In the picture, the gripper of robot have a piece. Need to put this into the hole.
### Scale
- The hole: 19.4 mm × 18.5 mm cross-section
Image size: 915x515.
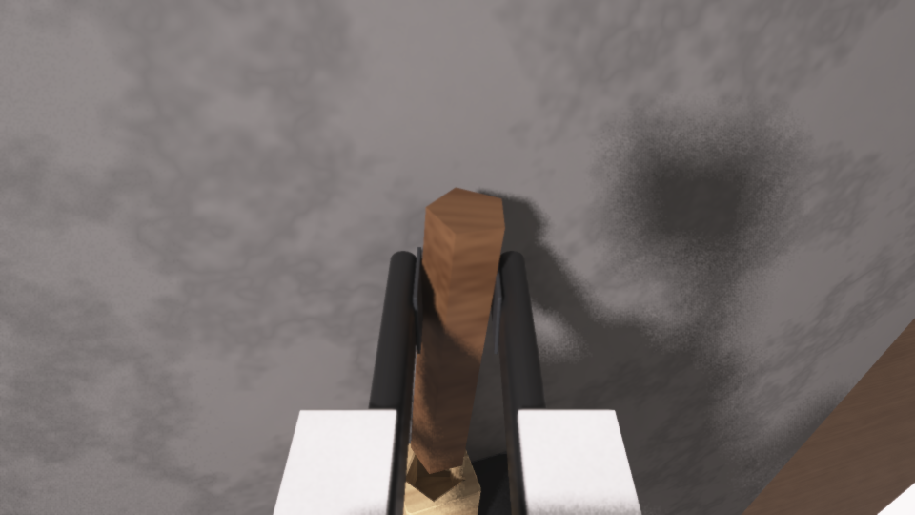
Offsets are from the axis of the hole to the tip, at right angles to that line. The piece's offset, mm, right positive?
1.3 mm
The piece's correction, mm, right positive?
-1.3 mm
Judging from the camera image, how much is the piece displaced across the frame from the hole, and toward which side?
1.3 mm toward the right
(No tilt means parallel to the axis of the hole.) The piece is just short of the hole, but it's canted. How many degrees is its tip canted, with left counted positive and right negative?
+3°
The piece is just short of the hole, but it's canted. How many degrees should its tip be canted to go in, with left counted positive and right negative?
-3°
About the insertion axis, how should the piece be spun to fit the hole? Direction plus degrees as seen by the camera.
CCW 19°
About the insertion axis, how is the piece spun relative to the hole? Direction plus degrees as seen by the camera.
CW 19°
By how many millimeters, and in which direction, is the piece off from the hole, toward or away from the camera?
3.4 mm away from the camera
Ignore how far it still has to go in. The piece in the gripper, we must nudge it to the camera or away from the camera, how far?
To the camera, 3.4 mm.
